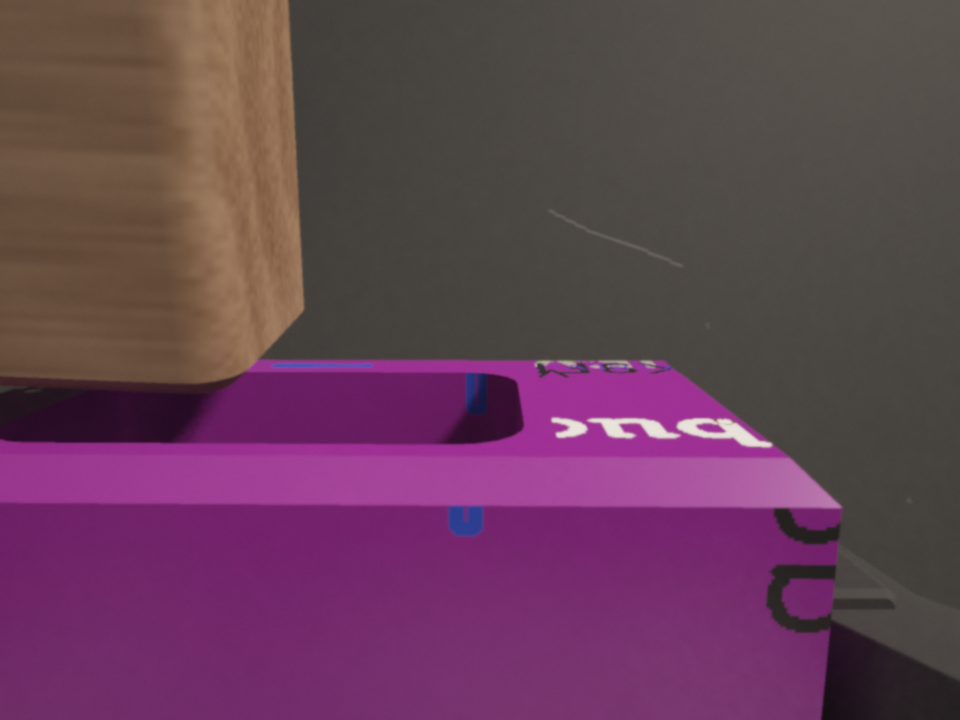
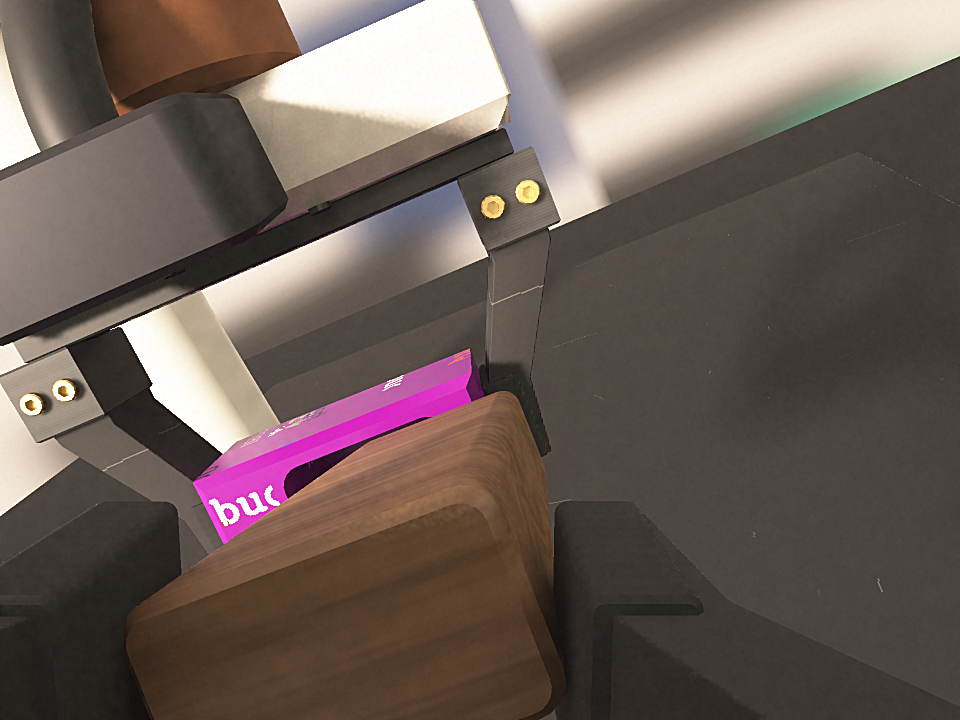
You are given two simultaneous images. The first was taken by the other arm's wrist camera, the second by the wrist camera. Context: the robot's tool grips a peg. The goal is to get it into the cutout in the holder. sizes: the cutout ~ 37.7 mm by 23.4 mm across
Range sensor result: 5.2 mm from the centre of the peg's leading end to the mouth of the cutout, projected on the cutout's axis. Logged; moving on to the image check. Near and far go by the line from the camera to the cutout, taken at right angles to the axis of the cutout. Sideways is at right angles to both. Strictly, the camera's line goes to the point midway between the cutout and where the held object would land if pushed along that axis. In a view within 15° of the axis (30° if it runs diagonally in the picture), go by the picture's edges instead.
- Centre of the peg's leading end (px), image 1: (59, 341)
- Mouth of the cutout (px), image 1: (290, 400)
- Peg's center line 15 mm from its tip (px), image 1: (23, 142)
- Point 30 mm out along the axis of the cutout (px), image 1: (270, 7)
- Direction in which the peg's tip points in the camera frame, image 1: [-0.04, 0.94, 0.34]
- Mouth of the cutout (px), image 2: (379, 490)
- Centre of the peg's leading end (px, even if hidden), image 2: (452, 462)
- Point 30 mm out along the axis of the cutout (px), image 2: (359, 554)
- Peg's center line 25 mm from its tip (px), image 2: (436, 490)
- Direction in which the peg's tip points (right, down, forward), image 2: [0.07, -0.05, 1.00]
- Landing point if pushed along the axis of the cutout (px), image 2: (452, 454)
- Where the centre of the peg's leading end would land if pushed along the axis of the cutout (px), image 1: (66, 404)

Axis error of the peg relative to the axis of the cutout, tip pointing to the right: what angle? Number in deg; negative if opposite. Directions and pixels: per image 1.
2

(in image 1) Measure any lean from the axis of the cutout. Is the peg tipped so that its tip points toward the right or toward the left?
Its tip points toward the right.

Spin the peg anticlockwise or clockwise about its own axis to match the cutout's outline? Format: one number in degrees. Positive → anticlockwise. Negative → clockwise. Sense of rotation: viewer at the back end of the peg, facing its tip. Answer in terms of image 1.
0

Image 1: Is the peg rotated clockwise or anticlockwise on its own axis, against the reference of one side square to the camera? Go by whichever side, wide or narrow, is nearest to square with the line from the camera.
Clockwise

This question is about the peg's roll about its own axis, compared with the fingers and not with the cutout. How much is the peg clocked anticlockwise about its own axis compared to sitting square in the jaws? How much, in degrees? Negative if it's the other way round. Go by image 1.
22

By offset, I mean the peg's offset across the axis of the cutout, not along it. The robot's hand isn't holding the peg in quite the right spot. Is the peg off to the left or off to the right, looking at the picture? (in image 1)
It's off to the left.

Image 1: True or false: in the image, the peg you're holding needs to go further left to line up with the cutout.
False

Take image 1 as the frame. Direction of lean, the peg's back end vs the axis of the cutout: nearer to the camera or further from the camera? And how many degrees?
10° nearer

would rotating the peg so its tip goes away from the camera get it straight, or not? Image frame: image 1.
no

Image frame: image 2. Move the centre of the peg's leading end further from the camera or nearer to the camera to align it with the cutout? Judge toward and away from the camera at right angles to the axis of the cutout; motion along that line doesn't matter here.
Further
